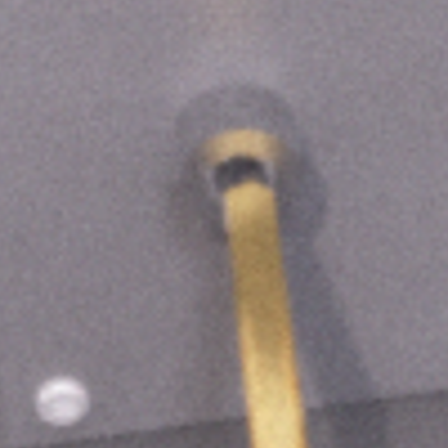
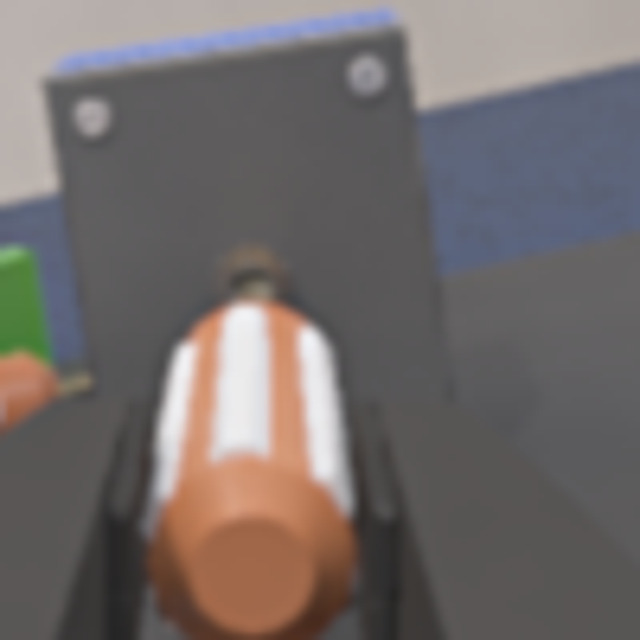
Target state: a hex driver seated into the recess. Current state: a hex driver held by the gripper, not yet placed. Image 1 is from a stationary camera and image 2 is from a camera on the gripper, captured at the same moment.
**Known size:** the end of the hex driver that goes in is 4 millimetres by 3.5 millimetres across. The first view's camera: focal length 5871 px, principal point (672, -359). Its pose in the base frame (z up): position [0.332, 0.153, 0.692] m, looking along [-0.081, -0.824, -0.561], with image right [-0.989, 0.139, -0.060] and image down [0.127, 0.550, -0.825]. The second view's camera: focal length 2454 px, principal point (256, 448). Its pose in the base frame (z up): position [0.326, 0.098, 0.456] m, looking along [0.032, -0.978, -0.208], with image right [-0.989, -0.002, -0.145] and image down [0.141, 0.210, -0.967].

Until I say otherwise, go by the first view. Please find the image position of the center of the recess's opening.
(241, 179)
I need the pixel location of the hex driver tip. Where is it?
(248, 200)
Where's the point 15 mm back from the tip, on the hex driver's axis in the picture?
(265, 330)
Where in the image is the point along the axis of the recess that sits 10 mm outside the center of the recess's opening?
(251, 264)
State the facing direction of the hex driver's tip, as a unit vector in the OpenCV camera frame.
[-0.14, -0.55, 0.82]
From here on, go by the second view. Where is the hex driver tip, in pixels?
(255, 293)
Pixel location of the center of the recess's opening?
(251, 285)
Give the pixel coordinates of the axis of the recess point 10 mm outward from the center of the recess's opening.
(251, 297)
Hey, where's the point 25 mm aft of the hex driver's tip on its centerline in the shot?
(255, 328)
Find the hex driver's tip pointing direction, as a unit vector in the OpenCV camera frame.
[0.00, -0.21, 0.98]
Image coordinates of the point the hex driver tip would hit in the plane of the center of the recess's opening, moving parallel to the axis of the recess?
(255, 291)
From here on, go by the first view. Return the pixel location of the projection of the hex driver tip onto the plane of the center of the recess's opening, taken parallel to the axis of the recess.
(247, 188)
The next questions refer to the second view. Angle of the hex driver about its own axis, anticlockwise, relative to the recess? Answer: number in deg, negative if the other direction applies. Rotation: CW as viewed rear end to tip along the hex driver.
-9
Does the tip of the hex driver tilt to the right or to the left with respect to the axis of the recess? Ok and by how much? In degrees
0 degrees
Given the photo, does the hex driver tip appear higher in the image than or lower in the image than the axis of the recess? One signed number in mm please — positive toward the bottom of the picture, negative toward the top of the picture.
0.8
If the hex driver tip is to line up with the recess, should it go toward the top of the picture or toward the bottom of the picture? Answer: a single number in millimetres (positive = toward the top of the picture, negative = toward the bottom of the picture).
0.8
